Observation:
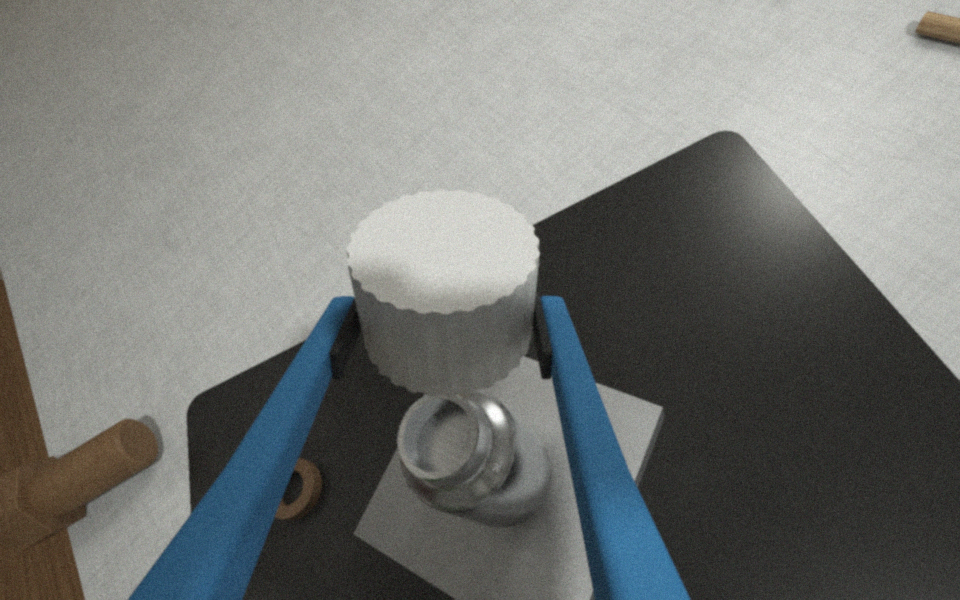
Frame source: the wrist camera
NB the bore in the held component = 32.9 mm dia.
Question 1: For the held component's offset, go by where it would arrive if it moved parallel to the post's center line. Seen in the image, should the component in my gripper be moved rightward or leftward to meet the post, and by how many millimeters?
Leftward, 36 mm
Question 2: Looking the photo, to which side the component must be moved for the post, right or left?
Left
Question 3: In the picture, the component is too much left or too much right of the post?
Too much right
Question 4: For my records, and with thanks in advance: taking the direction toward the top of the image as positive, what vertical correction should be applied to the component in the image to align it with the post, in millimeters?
-3 mm
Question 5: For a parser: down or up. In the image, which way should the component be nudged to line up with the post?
down
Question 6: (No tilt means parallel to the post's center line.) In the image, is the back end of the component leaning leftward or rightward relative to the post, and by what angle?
Rightward, 18°
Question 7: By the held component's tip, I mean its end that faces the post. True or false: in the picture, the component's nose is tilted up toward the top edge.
False
